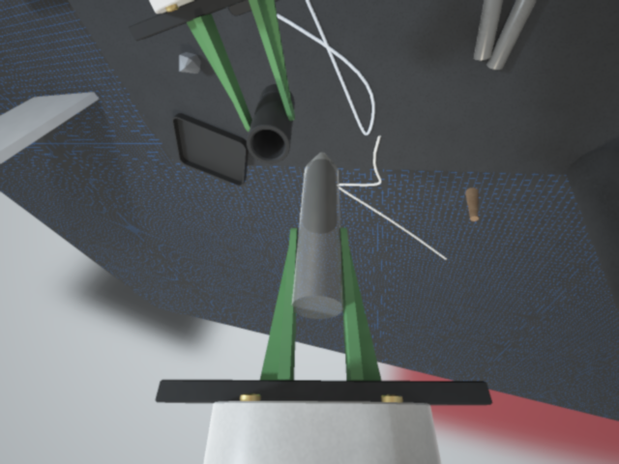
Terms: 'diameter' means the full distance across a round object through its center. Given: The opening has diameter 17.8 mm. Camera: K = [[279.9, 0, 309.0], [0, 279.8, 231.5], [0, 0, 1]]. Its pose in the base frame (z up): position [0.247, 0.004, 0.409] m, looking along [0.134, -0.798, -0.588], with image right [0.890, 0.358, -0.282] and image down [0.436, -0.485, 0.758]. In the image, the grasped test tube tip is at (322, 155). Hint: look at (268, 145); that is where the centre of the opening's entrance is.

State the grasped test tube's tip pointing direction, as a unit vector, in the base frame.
[-0.20, -0.14, -0.97]
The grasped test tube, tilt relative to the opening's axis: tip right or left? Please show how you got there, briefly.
Tip at (322, 155)
50 mm back along its center line: (319, 222)
If it were straight, that would be at (323, 221)
The difference has a component of 3.7 px left
At about 2.33 px/mm, that's 3.7 / 2.33 = 1.6 mm
Its tail end leans asin(1.6 / 50) = 2° that way, so its tip points right
Final answer: right
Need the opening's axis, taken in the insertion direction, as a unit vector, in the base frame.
[-0.22, -0.17, -0.96]
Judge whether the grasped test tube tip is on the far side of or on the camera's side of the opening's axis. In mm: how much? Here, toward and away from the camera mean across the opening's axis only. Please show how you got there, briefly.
Tip at (322, 155), opening at (268, 145)
Gap along the axis ≈ 2.2 mm
Pushed straight in, it lands at (321, 153)
Its miss has a component of 1.9 px away from the camera
Scale that way ≈ 1.63 px/mm
Offset = 1.9 / 1.63 = 1.2 mm
Final answer: far side, 1.2 mm
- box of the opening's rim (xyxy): [251, 130, 284, 159]
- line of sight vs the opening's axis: 32°
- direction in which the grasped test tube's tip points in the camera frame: [0.05, -0.75, 0.65]
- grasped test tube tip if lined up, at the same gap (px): (267, 147)
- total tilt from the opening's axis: 2°
